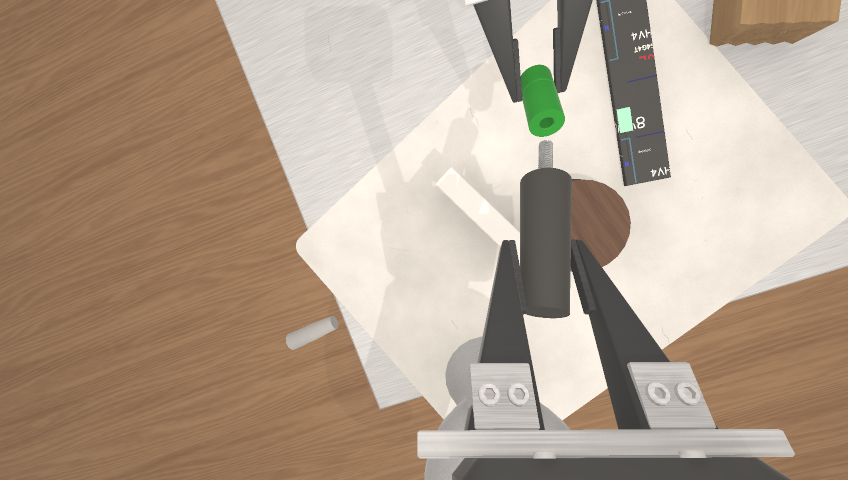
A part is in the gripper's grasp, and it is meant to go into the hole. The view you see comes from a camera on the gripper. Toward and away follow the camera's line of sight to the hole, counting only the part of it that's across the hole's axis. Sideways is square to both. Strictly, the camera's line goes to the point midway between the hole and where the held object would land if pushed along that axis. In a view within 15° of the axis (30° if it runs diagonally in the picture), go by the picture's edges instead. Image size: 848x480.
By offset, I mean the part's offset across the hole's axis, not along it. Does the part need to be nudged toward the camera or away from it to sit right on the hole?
Away from it
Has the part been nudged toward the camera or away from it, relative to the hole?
Toward it
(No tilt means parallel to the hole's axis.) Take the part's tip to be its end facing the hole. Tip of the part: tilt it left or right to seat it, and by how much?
Left by 10.7°
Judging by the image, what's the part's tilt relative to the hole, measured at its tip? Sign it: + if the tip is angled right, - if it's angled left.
10.7°
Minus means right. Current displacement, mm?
2.6 mm
